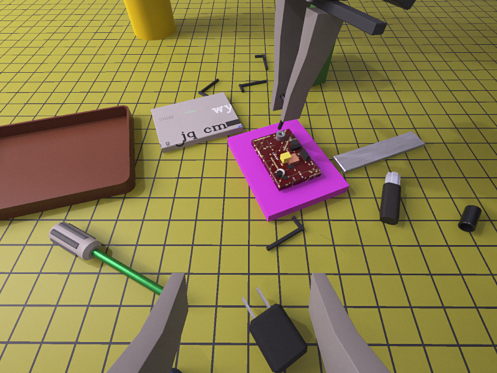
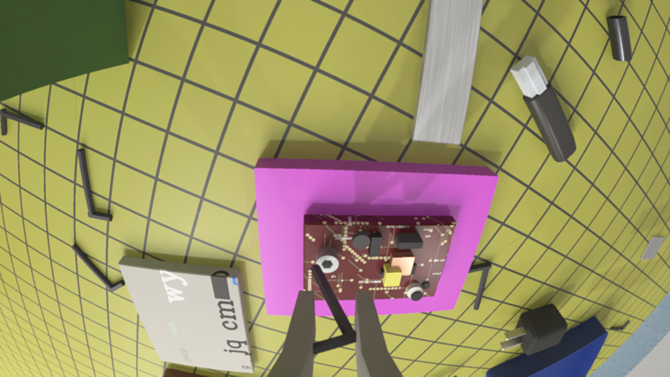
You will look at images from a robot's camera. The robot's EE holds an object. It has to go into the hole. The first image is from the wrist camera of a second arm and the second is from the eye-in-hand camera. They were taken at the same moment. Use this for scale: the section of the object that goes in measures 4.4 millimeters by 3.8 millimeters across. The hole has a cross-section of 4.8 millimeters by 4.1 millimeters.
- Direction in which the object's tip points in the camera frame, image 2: [-0.35, -0.44, 0.83]
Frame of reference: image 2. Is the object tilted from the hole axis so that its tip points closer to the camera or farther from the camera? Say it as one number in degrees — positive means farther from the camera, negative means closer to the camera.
-1
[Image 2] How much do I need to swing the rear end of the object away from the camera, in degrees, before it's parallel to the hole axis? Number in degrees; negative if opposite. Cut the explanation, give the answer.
-1
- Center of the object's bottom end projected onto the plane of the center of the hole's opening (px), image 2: x=315, y=263
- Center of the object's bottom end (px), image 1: x=279, y=128
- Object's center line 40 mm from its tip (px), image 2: x=353, y=342
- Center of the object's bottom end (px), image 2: x=315, y=267
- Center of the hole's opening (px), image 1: x=280, y=133
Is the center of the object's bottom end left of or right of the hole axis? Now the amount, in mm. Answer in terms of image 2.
Left, 5.1 mm
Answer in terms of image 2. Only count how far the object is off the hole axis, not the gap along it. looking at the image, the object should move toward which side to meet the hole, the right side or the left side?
the right side
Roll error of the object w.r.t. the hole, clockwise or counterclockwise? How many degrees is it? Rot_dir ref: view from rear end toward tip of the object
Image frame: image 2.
Unclear from this view: probably between 16 deg clockwise and 14 deg counterclockwise. A closer look or another angle would help.
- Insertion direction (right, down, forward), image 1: [0.01, 0.58, 0.82]
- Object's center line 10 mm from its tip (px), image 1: x=281, y=123
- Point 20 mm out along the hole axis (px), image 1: x=282, y=118
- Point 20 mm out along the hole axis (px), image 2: x=329, y=298
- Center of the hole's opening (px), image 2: x=327, y=264
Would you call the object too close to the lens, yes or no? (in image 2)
Yes
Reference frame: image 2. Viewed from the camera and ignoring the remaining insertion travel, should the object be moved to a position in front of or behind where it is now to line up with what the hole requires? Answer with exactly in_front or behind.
behind
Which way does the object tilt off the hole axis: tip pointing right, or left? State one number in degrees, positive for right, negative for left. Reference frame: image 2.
-17
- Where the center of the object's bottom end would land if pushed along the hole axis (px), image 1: x=279, y=130
